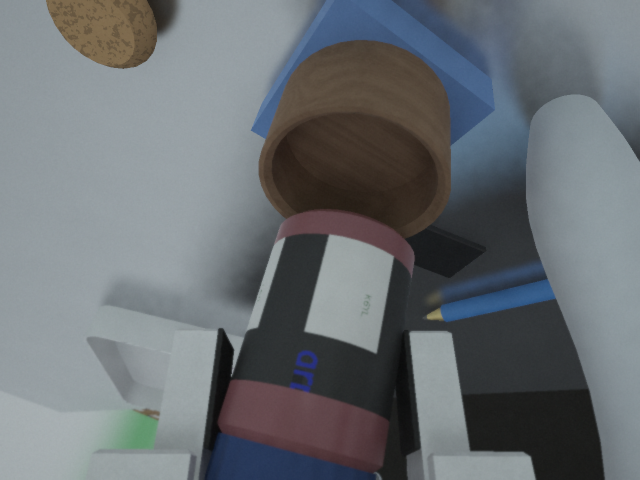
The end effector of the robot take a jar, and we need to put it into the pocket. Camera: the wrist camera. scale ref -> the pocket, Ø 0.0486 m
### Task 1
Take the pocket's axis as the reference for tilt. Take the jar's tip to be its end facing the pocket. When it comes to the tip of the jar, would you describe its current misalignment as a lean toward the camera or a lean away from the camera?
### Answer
Toward
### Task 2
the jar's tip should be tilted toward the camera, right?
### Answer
no
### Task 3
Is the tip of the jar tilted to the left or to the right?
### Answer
The tip is tilted to the right.
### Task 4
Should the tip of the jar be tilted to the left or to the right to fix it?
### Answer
The tip should be tilted to the left.
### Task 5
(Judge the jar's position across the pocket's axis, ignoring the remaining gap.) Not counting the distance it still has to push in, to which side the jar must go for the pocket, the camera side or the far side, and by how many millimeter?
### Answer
To the camera side, 16 mm.
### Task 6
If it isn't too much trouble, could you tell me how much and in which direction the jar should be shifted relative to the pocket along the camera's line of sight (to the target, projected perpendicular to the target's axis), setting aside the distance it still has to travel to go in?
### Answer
16 mm toward the camera
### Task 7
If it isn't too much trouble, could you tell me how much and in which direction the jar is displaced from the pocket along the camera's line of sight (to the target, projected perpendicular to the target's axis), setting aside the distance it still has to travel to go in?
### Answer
16 mm away from the camera
